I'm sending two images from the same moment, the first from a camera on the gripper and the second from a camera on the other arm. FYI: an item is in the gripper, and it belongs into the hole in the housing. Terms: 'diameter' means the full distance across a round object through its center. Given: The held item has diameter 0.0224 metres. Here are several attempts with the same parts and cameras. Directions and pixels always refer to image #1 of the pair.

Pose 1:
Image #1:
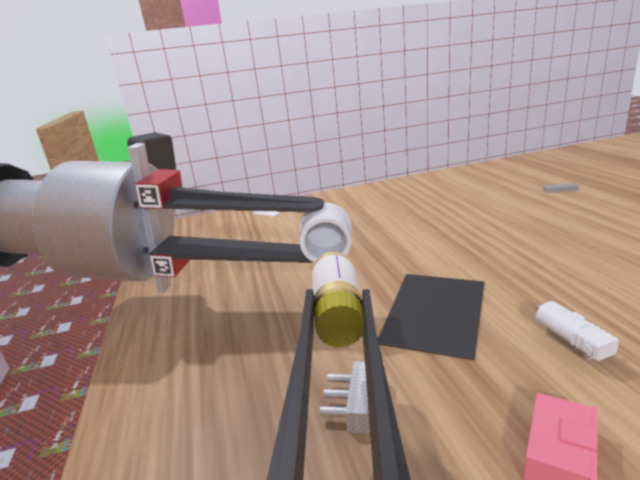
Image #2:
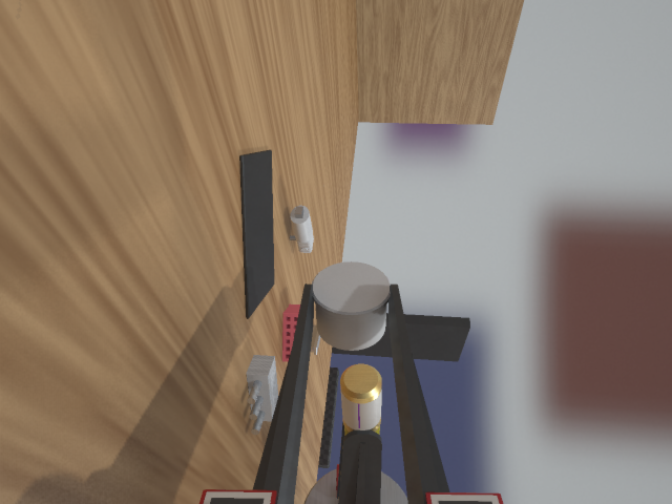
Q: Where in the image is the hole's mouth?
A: [325, 242]

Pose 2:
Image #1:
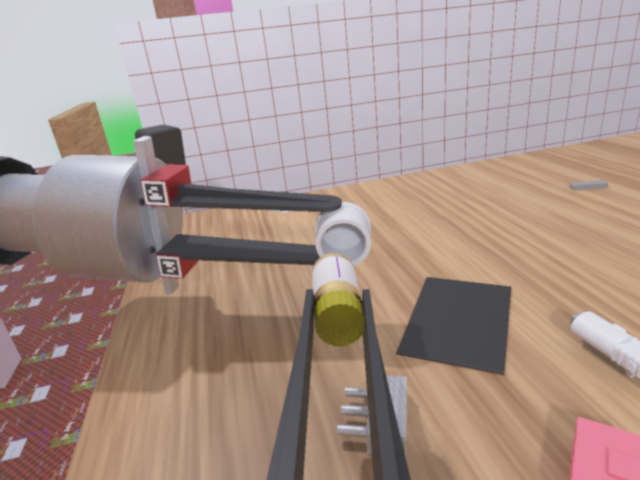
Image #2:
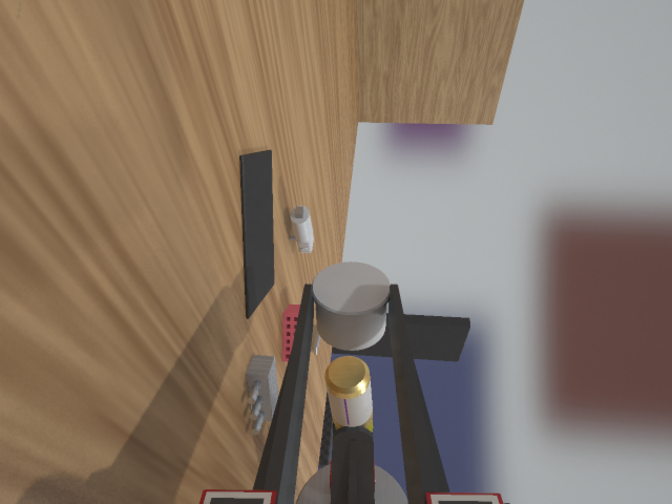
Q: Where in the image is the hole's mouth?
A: [343, 244]
